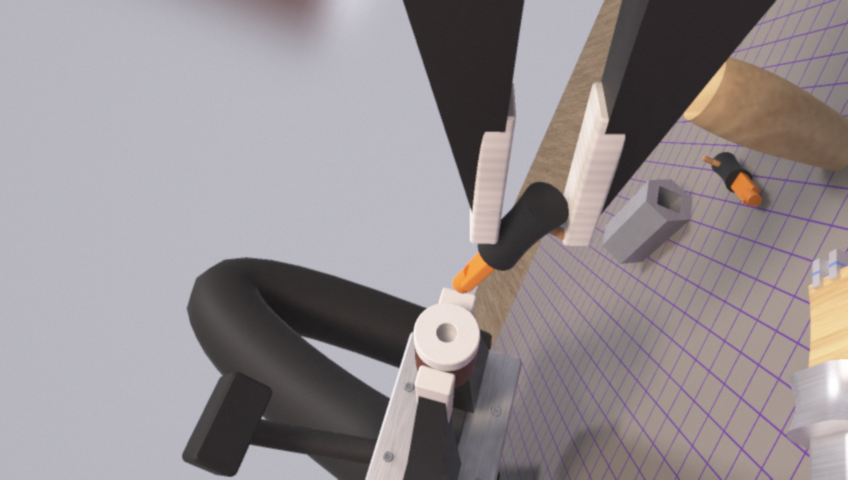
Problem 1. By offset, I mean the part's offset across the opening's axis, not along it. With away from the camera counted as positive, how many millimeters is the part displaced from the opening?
7.1 mm
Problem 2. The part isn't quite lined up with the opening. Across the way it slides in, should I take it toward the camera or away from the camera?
toward
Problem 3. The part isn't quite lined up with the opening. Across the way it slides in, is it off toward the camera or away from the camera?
away
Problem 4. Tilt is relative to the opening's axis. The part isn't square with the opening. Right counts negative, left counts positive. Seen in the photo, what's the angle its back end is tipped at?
-22°
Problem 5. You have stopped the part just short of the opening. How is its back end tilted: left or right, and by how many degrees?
Right, 22°
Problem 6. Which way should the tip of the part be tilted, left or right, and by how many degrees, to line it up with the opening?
Right, 22 degrees
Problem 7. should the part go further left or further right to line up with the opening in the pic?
further left
